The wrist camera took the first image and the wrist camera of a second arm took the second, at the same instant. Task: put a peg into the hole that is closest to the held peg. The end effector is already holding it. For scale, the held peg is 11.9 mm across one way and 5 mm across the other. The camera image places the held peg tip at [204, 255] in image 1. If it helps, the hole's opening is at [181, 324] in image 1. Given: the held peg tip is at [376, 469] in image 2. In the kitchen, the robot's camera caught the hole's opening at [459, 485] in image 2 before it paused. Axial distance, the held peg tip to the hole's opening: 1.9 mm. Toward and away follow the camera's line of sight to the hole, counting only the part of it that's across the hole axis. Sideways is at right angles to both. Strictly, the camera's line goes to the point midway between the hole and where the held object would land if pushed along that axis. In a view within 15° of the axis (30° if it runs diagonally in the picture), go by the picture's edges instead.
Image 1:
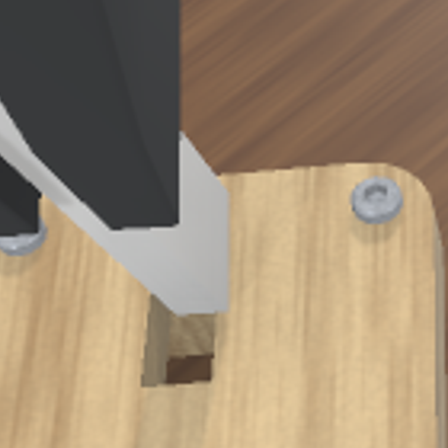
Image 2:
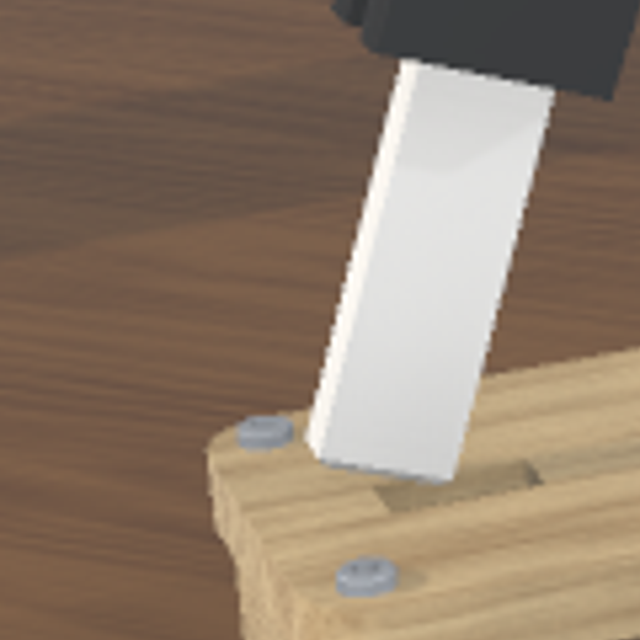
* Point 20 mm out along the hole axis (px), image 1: [116, 190]
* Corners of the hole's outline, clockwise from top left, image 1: [152, 269], [220, 263], [211, 381], [140, 387]
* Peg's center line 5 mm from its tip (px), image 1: [190, 240]
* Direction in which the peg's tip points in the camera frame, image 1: [0.01, 0.23, 0.97]
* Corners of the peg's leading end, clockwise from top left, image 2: [314, 454], [428, 472], [438, 485], [323, 466]
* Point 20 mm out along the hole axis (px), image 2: [438, 263]
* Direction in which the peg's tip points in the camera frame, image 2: [-0.26, 0.94, 0.19]
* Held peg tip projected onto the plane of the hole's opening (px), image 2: [378, 490]
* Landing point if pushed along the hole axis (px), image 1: [210, 267]
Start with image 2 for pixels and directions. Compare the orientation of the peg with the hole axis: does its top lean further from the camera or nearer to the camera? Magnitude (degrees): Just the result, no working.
Further, 5°
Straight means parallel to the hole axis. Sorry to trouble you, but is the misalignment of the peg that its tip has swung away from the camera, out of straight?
No
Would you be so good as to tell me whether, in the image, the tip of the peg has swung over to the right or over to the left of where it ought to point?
It has swung 19° over to the left.
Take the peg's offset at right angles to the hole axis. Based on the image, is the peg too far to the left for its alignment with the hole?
Yes
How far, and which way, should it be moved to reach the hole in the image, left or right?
6.8 mm right
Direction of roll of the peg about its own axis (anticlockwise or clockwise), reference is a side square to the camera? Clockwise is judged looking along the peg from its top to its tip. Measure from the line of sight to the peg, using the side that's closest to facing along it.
Anticlockwise
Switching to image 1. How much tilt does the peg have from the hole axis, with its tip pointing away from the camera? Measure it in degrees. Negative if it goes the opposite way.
19
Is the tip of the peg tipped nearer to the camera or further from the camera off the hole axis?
Further
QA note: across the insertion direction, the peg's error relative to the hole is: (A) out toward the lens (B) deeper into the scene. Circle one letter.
B
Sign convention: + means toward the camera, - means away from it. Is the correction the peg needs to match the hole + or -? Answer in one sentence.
The correction is +.
